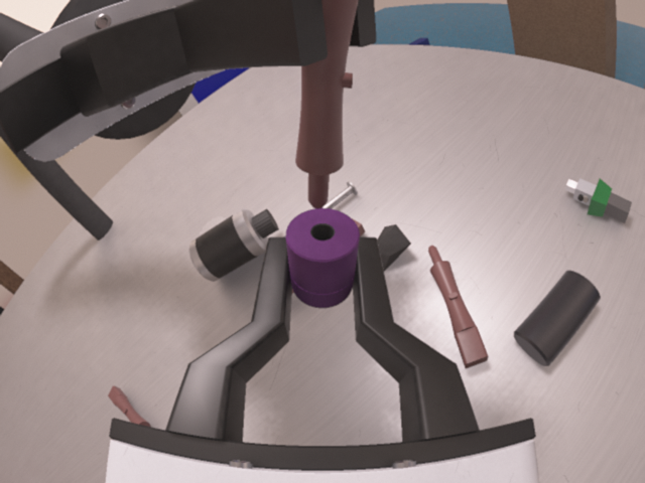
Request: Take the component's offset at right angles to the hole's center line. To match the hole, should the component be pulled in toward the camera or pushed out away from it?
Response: Pulled in
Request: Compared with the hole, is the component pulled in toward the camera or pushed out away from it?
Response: Pushed out
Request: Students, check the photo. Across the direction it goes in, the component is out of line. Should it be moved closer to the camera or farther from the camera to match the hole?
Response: Closer
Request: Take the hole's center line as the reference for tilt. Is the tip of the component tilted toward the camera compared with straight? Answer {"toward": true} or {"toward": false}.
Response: {"toward": false}
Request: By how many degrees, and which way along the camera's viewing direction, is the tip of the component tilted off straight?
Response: 2° away from the camera
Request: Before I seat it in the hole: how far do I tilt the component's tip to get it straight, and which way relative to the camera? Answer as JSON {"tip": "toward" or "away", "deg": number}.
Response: {"tip": "toward", "deg": 2}
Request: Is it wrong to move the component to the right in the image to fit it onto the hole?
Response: No
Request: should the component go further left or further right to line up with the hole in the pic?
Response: further right
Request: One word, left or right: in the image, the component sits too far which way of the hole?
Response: left
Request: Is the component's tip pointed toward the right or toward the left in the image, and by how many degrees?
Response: Toward the left, 2°
